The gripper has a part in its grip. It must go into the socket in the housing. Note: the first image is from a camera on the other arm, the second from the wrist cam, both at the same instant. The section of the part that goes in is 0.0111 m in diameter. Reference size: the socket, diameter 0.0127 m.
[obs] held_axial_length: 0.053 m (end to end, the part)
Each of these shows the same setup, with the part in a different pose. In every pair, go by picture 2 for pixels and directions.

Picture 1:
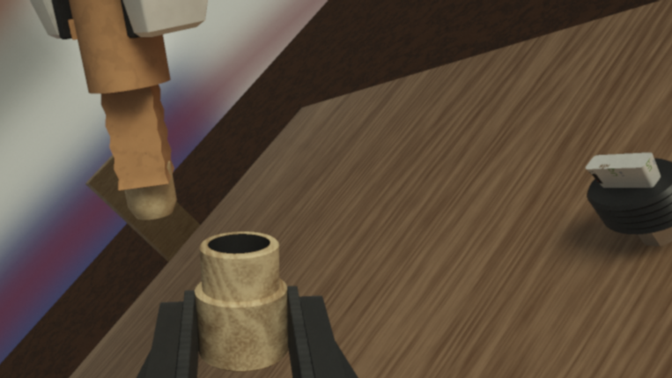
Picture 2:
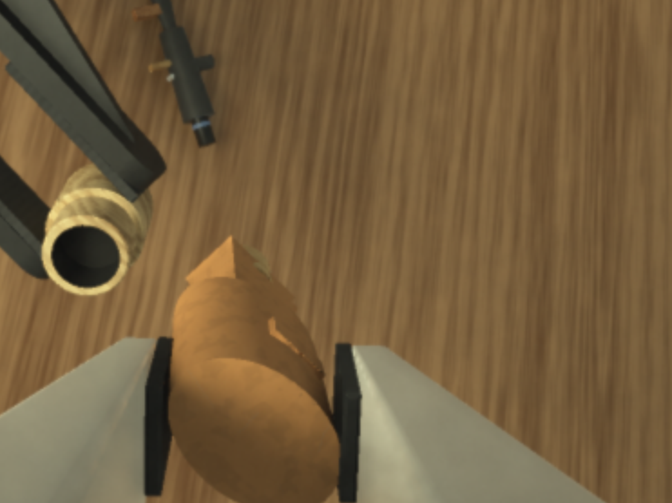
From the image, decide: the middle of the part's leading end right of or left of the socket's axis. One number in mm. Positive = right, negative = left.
27
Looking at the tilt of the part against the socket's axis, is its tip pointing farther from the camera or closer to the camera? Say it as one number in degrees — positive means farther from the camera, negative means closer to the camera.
5

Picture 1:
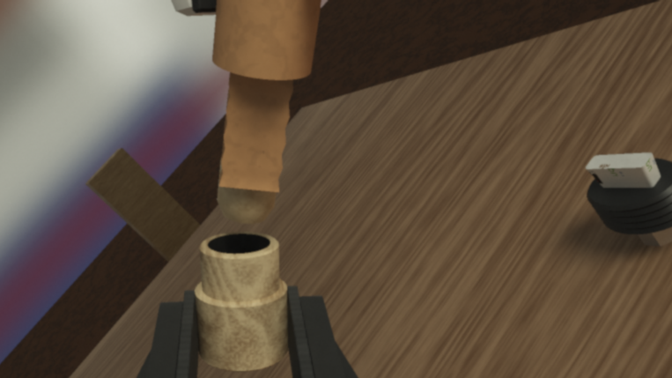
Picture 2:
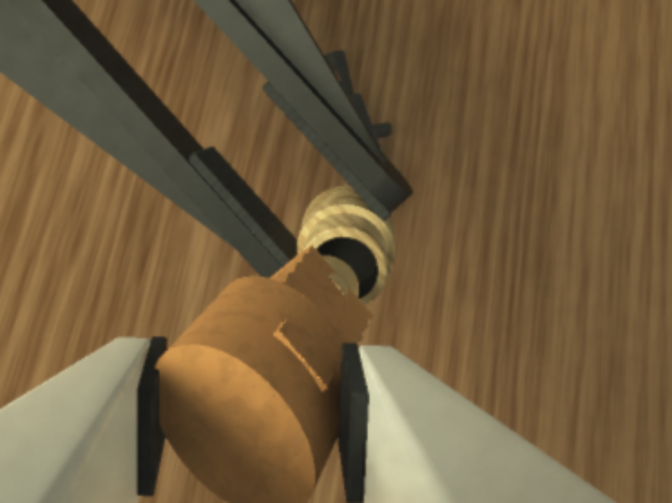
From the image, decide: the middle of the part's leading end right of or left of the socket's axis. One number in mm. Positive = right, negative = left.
-2
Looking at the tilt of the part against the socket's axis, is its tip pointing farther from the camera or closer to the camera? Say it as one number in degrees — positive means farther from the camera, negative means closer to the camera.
-2

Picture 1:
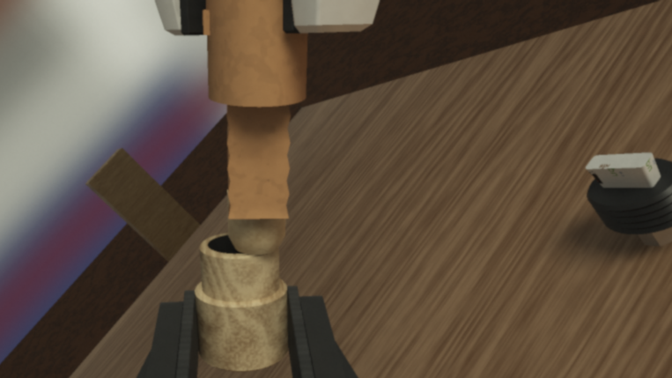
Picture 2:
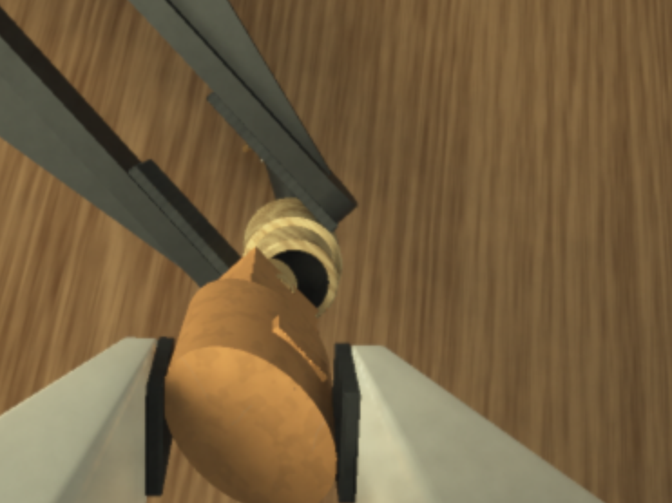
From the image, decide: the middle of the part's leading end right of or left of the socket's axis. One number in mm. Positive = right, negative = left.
-5

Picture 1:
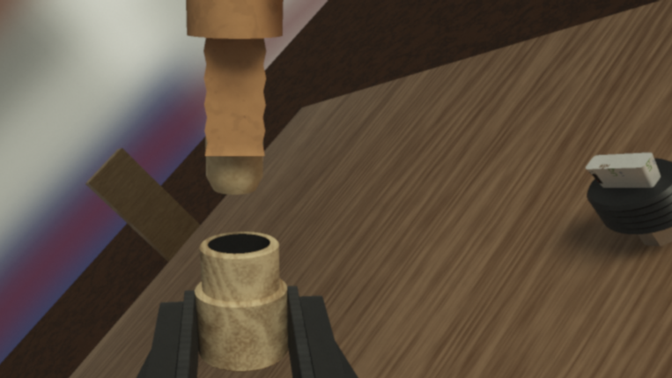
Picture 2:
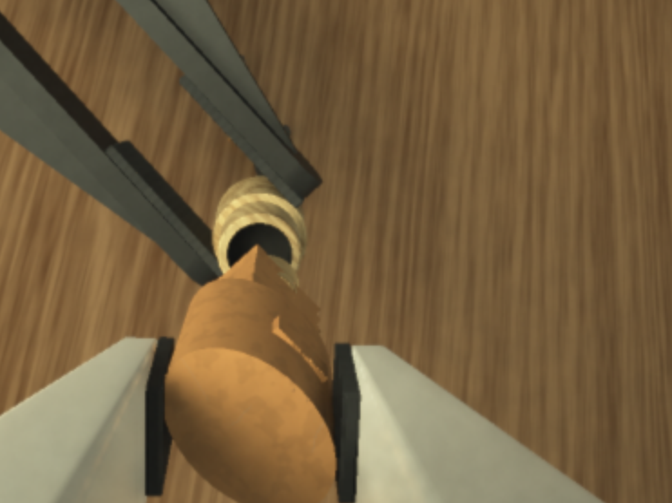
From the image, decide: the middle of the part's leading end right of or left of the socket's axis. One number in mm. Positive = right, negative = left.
2
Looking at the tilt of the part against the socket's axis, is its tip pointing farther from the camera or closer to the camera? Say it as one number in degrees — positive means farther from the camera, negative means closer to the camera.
-1

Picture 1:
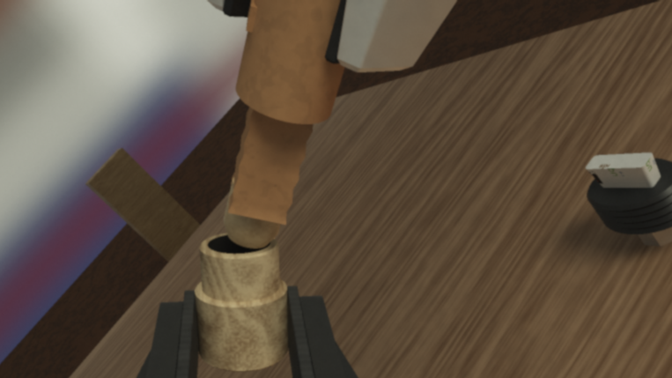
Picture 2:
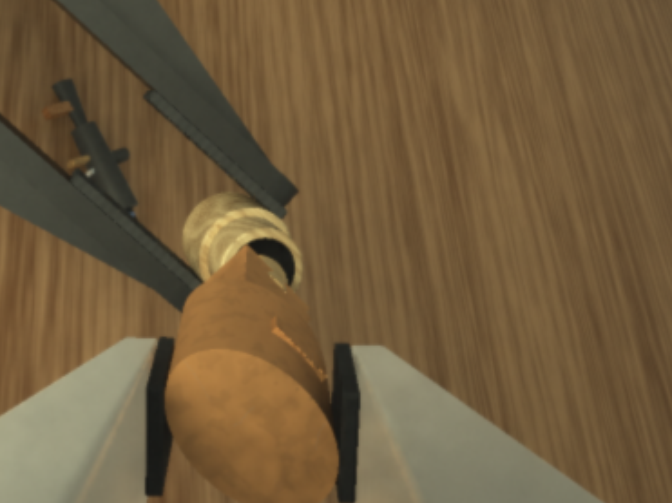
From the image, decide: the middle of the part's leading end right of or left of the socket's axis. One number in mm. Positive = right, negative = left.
-2
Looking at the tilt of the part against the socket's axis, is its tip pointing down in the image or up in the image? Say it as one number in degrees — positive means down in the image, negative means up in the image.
-2

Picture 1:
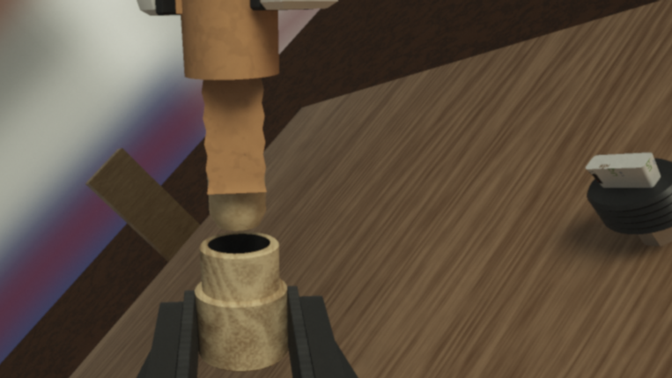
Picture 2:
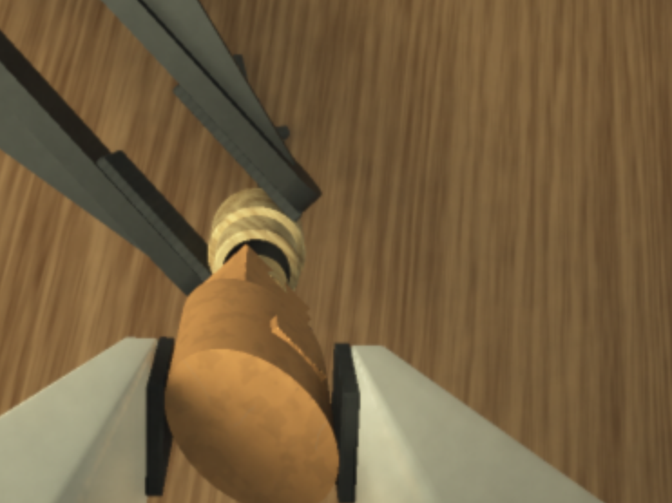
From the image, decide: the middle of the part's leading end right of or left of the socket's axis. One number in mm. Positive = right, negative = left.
0
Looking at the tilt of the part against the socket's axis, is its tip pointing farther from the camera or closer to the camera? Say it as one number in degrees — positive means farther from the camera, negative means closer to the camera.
0
